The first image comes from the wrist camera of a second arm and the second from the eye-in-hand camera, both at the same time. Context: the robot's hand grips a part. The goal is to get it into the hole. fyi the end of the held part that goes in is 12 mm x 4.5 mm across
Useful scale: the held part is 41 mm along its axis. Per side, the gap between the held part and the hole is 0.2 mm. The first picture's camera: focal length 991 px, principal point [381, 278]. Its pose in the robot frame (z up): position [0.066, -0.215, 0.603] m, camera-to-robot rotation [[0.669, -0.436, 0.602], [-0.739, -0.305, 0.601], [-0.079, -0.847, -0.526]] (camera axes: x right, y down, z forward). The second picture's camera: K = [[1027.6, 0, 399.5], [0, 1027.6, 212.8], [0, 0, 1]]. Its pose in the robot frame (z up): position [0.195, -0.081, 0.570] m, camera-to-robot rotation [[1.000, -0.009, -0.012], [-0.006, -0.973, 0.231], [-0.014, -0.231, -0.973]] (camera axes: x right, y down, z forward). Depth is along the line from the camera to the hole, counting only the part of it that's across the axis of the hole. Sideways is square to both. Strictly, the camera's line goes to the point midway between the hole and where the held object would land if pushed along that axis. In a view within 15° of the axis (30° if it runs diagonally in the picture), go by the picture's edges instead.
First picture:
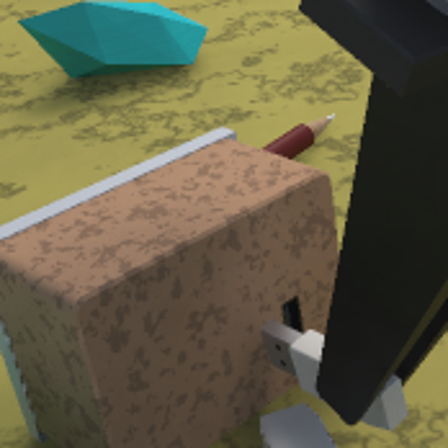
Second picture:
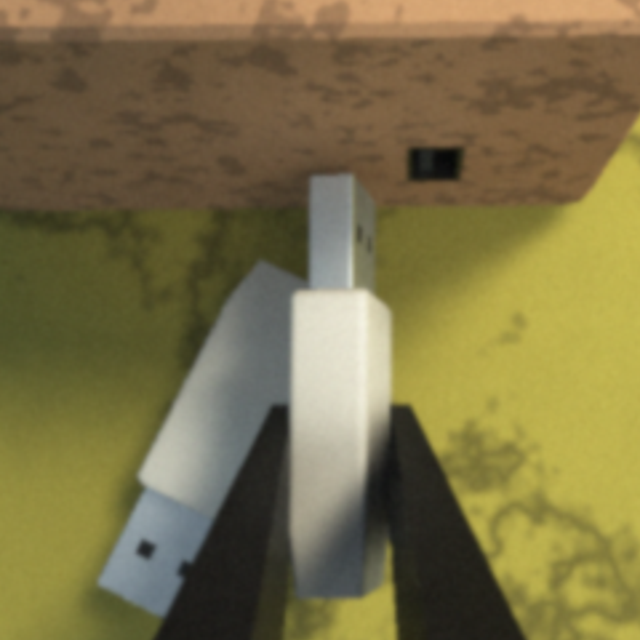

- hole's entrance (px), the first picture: [293, 321]
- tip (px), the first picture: [271, 341]
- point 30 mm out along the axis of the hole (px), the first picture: [380, 364]
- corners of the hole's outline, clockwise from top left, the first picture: [282, 305], [296, 297], [302, 337], [289, 346]
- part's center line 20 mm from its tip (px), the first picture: [328, 371]
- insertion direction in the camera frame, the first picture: [-0.74, -0.31, 0.60]
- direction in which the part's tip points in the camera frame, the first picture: [-0.74, -0.31, 0.60]
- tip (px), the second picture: [343, 188]
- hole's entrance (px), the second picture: [434, 165]
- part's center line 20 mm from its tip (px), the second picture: [342, 377]
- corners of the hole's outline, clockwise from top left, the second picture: [412, 148], [459, 148], [454, 179], [412, 180]
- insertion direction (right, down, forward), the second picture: [-0.01, -0.97, 0.23]
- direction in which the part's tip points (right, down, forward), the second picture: [-0.01, -0.97, 0.23]
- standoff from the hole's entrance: 3 mm
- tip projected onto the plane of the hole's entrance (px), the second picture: [344, 164]
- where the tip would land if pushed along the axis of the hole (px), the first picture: [264, 338]

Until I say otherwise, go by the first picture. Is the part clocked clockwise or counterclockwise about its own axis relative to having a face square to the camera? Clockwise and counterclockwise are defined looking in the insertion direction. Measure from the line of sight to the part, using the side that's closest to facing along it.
clockwise

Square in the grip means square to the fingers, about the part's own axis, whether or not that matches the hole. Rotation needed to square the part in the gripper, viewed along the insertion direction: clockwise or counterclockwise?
Clockwise

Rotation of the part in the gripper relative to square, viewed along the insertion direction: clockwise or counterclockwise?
Counterclockwise

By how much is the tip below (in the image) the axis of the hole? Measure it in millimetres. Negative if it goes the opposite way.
+7

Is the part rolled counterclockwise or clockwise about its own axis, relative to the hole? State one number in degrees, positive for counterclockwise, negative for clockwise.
+9

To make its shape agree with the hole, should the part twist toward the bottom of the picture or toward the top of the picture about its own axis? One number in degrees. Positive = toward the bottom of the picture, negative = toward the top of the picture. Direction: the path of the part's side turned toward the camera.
-9

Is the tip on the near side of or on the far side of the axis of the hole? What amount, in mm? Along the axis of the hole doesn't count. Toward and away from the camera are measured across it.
near side, 7 mm
